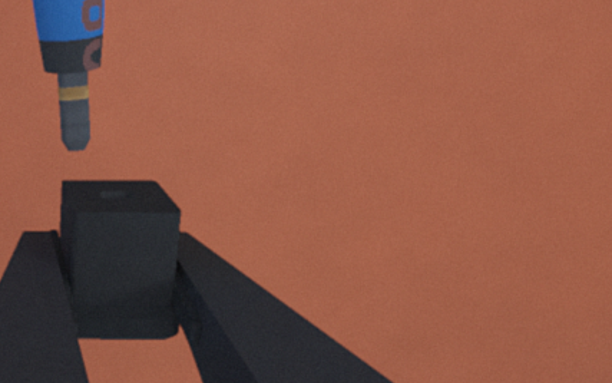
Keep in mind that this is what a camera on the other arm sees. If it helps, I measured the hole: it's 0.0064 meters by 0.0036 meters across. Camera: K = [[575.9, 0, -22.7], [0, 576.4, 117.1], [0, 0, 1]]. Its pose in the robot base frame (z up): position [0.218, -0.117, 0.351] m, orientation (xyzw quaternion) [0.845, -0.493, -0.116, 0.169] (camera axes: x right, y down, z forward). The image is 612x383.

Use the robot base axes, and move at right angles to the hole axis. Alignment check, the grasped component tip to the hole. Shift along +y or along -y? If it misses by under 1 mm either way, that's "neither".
-y
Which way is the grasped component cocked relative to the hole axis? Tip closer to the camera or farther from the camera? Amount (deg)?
Farther, 6°
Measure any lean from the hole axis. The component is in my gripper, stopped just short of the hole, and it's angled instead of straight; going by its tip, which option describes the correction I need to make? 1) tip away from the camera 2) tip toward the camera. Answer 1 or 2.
2
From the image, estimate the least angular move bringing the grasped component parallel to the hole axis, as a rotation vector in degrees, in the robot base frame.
[-3, 4, -6]
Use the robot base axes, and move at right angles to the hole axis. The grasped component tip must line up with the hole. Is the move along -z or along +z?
+z
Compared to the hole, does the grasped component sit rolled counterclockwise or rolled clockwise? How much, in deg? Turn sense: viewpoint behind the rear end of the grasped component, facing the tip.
0°
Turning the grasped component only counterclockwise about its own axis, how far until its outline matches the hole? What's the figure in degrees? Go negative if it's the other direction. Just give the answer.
0
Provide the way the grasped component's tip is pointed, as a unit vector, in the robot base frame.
[-0.81, -0.58, 0.07]
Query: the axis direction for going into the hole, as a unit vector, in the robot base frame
[-0.86, -0.48, 0.16]
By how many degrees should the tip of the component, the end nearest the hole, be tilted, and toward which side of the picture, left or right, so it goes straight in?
5° to the left
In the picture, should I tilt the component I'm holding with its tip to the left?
Yes
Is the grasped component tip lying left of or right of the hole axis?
Left
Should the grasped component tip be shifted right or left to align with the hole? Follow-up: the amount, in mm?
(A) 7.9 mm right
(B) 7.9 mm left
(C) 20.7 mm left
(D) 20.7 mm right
A
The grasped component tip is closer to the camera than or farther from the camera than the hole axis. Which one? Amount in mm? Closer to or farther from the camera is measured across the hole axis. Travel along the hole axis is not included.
Farther, 8.5 mm
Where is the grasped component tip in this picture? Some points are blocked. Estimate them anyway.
(76,149)
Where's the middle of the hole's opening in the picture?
(117,195)
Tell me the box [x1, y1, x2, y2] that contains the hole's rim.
[99, 191, 135, 198]
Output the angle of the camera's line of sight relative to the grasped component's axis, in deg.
67°
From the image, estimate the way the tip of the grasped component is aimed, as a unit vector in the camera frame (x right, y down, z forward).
[0.10, 0.94, 0.33]
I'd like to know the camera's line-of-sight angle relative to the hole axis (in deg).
69°
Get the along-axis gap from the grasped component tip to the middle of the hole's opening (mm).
5.3 mm
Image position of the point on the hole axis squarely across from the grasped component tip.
(119,166)
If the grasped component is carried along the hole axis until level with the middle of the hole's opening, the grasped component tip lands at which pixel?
(75,175)
